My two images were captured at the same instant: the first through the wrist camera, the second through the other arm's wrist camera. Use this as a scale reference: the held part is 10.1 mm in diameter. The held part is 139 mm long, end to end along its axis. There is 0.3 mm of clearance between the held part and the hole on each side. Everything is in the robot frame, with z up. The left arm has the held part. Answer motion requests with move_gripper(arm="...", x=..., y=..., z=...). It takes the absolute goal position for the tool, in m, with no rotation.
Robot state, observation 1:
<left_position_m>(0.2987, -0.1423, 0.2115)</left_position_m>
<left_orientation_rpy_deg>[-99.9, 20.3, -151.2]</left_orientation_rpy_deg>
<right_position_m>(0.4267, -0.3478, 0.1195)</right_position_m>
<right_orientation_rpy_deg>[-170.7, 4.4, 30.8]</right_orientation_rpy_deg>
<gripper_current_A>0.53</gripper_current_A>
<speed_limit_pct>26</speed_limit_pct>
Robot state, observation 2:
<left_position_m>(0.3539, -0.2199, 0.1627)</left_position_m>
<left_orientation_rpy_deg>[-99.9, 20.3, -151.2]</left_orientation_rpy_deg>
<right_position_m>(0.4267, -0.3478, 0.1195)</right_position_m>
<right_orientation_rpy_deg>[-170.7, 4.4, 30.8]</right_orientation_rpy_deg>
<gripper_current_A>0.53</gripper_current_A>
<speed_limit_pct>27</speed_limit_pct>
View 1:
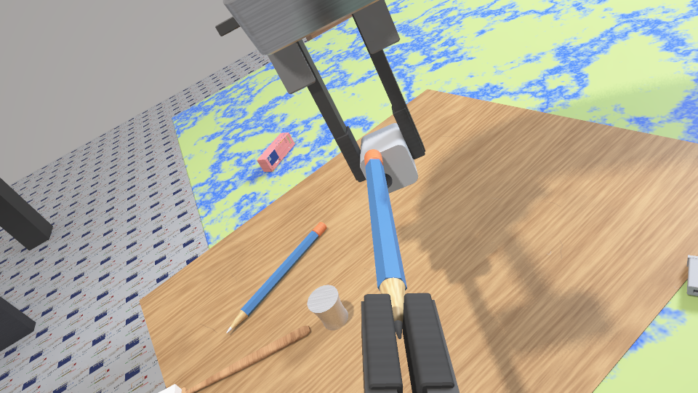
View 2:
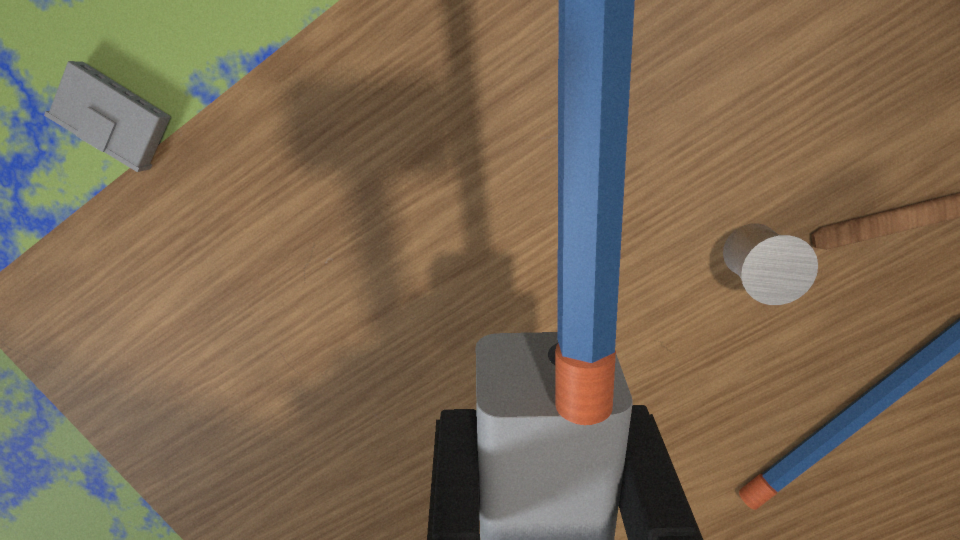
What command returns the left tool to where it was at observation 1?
move_gripper(arm="left", x=0.2987, y=-0.1423, z=0.2115)
